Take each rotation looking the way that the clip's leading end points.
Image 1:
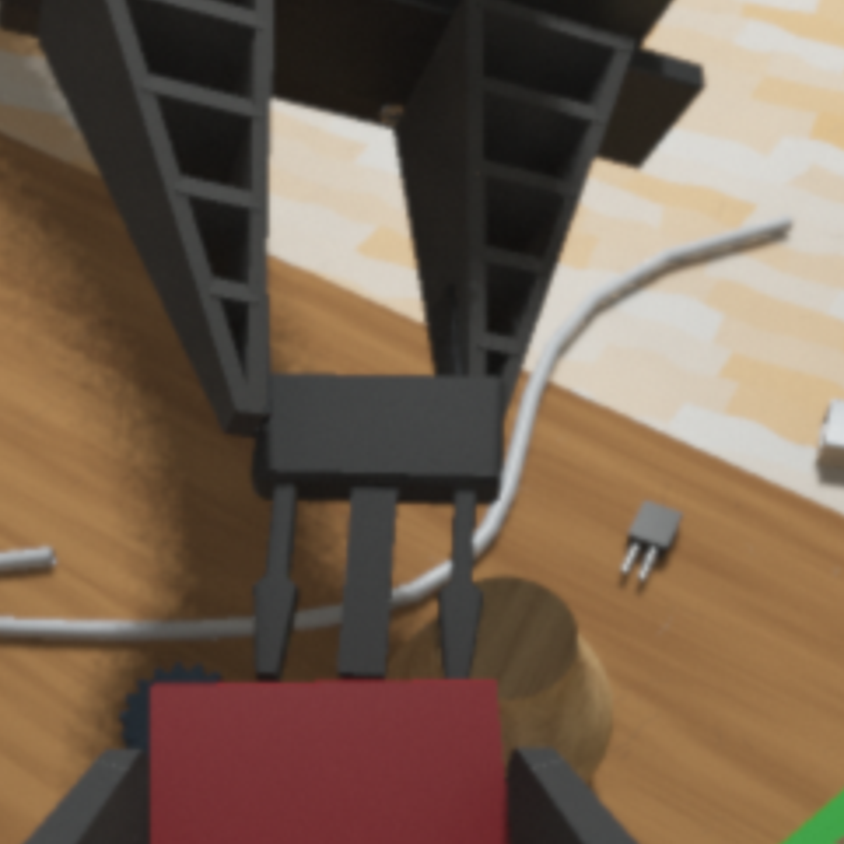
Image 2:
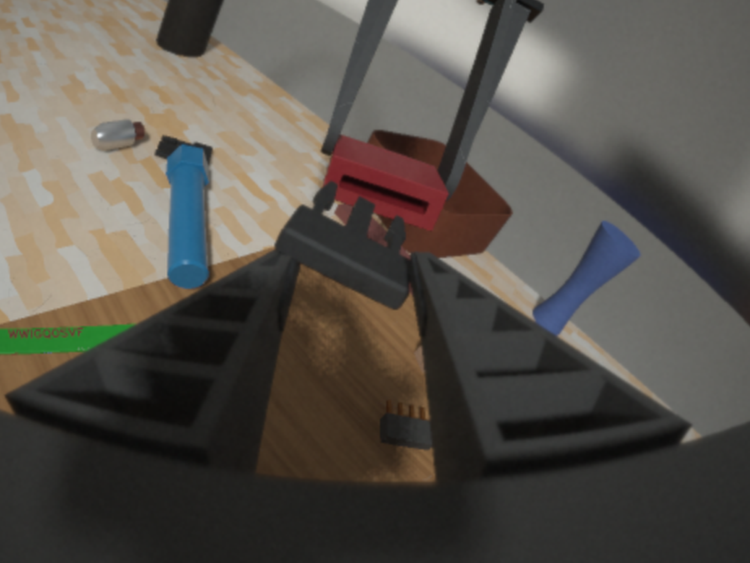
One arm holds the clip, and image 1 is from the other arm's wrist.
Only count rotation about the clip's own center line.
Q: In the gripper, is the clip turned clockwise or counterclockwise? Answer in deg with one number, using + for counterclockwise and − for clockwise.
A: -24
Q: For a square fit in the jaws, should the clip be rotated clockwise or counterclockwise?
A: counterclockwise
